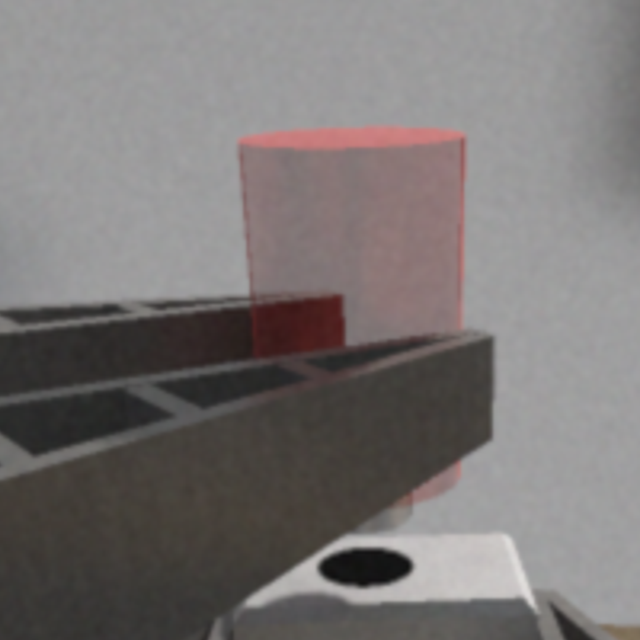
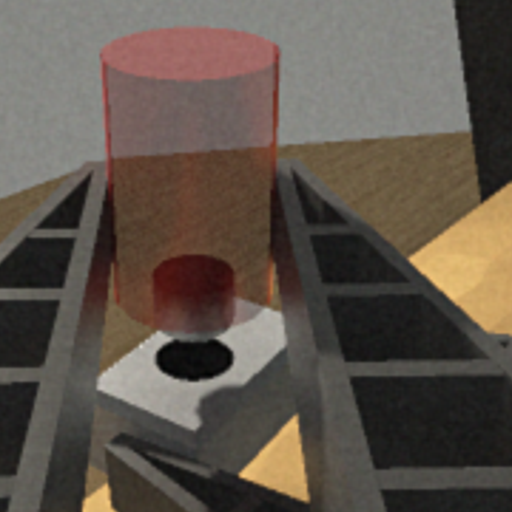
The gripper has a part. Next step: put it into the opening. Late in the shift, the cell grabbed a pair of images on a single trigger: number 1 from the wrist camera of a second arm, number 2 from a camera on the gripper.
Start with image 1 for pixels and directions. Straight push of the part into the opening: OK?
Yes. It's lined up and straight, so slide it straight in.
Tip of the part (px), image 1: (364, 515)
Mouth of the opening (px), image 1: (365, 566)
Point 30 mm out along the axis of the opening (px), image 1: (359, 357)
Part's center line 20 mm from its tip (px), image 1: (359, 373)
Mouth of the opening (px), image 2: (194, 357)
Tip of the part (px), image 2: (194, 320)
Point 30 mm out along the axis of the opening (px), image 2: (192, 205)
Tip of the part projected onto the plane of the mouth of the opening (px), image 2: (194, 357)
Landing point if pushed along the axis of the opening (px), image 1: (365, 566)

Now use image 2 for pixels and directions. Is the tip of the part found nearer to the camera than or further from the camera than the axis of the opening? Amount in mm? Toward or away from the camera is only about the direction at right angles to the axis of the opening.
0 mm
